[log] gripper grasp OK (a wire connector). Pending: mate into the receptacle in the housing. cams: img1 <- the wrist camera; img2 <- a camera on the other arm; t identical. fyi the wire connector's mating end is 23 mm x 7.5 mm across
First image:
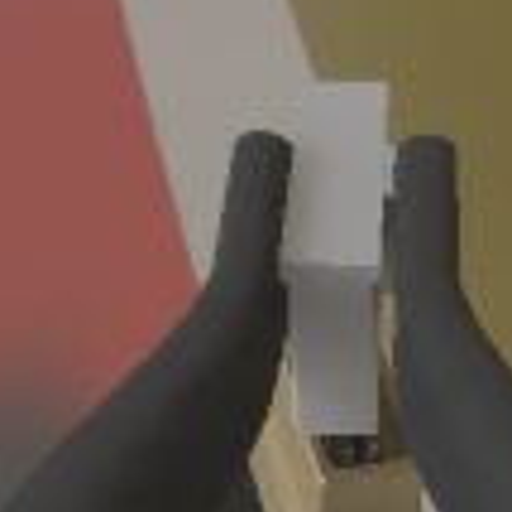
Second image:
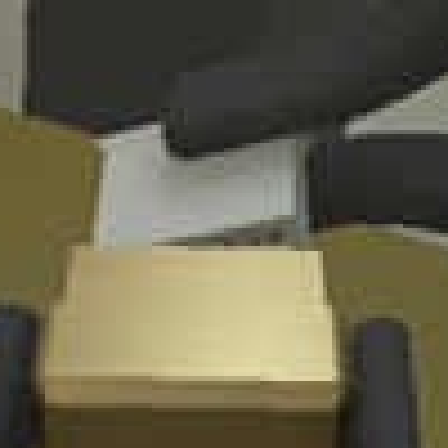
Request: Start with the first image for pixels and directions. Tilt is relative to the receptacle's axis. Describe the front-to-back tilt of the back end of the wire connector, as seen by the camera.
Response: Leaning toward the camera
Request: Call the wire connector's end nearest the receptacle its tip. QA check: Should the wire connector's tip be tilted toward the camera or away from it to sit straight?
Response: The tip should be tilted 2° toward the camera.
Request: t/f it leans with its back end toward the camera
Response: true
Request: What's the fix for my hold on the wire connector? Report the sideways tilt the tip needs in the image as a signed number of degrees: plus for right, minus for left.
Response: -5°
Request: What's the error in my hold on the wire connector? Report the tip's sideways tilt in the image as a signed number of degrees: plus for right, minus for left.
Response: 5°
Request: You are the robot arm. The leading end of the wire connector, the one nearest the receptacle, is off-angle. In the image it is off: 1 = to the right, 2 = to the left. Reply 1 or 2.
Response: 1
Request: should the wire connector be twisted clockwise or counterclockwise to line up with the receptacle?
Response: counterclockwise
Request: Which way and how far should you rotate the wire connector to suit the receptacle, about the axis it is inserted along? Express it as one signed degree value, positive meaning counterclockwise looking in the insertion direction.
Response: +18°
